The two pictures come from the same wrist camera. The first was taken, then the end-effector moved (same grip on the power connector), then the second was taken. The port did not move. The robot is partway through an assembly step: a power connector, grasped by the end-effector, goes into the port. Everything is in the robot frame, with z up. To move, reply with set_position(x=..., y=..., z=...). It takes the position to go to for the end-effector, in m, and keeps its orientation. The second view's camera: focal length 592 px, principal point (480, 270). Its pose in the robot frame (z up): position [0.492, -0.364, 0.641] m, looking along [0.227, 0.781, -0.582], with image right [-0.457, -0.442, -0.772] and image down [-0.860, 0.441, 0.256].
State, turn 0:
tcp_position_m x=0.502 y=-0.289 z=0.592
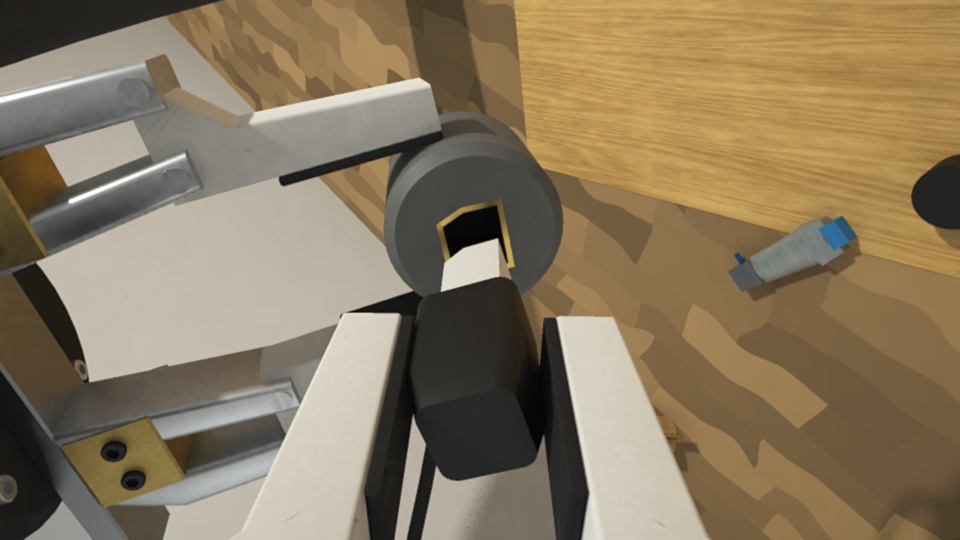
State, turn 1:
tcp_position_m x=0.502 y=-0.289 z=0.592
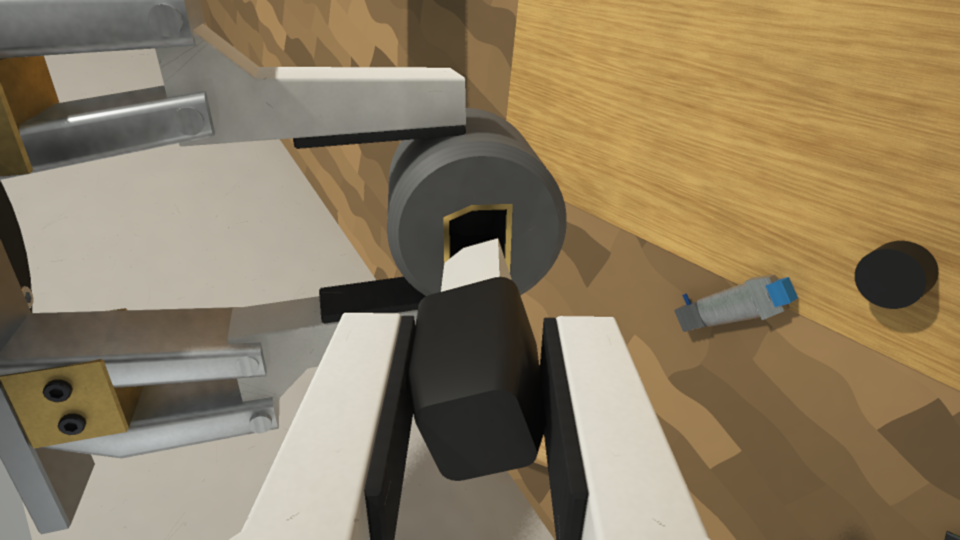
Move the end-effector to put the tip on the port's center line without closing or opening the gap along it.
set_position(x=0.504, y=-0.291, z=0.592)
